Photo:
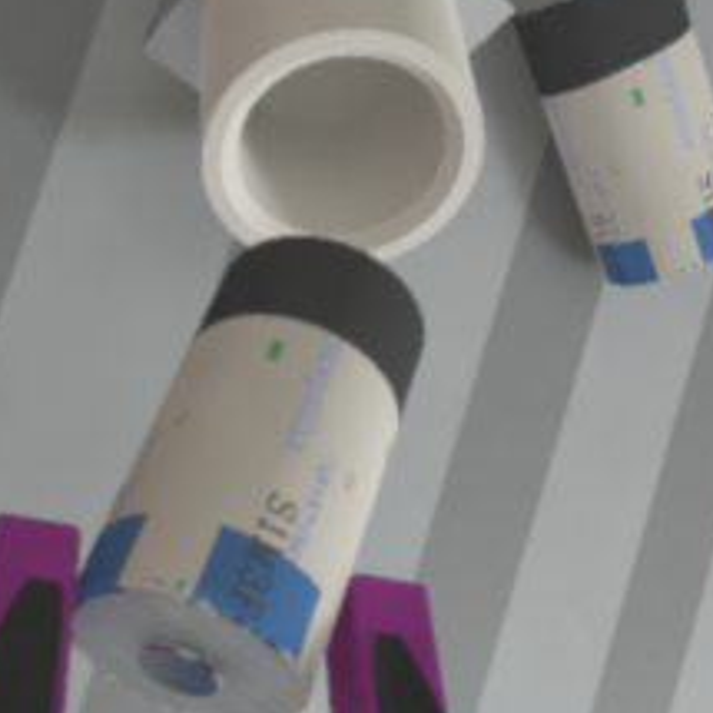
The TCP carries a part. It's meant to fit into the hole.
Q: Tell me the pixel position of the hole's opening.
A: (341, 161)
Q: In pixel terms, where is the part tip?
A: (321, 318)
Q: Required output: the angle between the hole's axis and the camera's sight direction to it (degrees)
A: 37 degrees
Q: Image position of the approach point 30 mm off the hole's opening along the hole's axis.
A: (363, 329)
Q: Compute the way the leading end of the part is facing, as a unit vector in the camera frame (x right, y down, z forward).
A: [0.32, -0.79, 0.53]
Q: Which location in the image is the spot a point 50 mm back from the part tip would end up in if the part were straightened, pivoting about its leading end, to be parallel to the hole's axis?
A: (355, 679)
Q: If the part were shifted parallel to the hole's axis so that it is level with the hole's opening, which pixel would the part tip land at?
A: (311, 218)
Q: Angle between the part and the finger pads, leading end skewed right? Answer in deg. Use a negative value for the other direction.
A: +17
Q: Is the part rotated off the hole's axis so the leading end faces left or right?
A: Right
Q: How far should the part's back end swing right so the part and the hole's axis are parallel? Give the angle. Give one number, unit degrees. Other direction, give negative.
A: +20
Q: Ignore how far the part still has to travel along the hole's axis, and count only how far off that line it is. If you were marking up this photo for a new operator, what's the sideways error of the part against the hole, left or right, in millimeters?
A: Left, 4.7 mm
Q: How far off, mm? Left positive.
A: 4.7 mm
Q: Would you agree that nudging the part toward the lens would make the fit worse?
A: No
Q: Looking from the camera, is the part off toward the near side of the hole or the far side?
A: Far side
